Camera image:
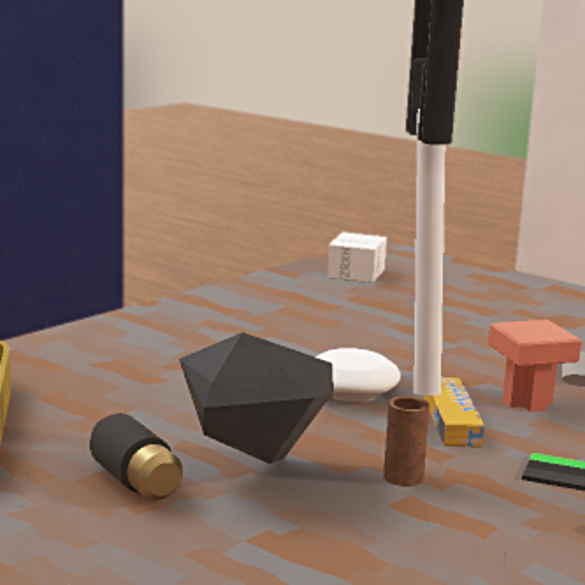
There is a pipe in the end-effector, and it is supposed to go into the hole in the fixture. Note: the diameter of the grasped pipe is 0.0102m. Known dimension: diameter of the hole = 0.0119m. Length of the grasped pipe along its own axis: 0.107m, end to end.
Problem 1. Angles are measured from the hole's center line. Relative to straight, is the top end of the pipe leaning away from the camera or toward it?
It leans 9 degrees away from the camera.
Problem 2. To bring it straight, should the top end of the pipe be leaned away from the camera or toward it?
Lean it 9 degrees toward the camera.
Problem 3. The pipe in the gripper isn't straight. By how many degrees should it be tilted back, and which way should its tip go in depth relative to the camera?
9°, tip away from the camera
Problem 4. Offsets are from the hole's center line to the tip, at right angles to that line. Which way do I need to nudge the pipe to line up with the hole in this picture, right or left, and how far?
Left, 6.5 mm
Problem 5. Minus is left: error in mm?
6.5 mm
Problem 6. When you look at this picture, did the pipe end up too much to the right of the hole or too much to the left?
right
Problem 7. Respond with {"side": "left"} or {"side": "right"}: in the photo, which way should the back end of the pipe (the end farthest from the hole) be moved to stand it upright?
{"side": "right"}
